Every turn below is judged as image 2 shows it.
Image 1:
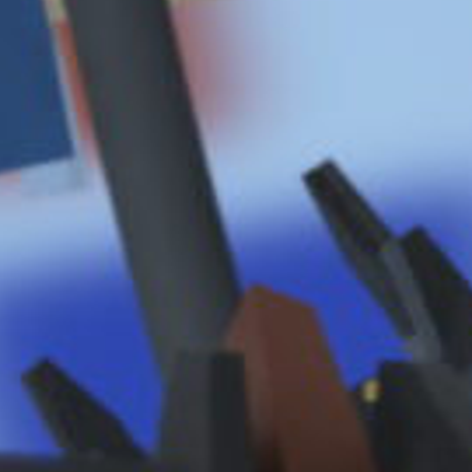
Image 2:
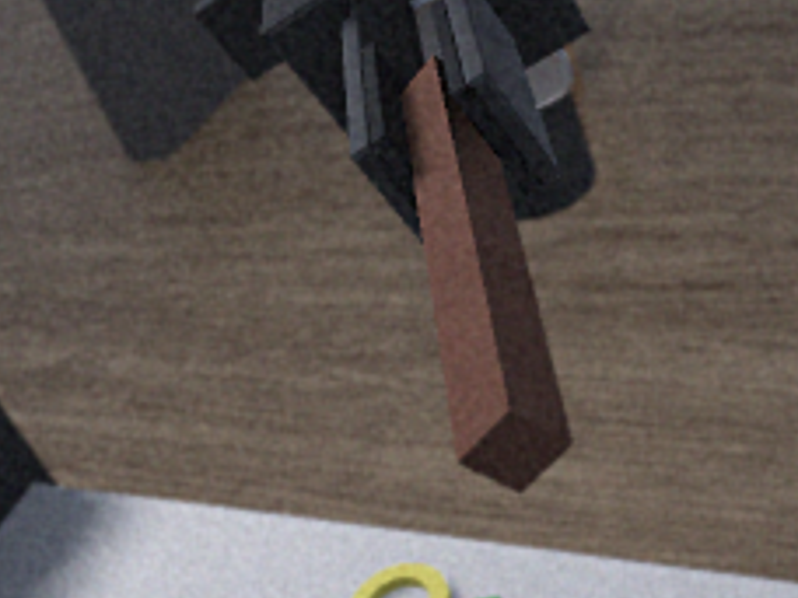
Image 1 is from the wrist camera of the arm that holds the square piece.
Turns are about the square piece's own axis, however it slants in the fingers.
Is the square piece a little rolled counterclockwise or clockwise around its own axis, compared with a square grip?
Counterclockwise

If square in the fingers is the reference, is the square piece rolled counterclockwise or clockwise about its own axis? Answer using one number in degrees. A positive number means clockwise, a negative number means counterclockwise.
-20
